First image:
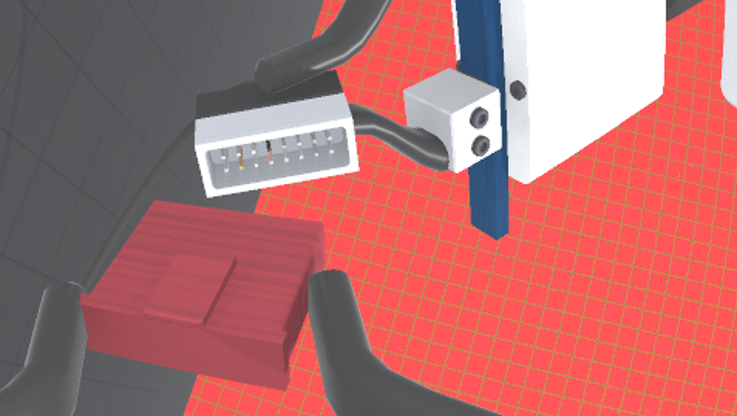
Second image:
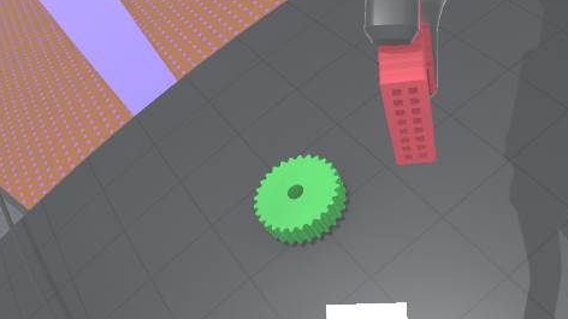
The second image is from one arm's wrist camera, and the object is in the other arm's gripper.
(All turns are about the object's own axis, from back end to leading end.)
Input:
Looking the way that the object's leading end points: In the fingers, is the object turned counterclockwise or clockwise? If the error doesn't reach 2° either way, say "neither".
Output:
Counterclockwise

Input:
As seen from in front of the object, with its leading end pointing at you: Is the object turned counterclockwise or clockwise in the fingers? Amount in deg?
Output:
Clockwise, 4°

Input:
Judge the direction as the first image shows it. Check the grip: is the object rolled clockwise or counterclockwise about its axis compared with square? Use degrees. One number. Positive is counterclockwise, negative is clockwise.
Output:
+4
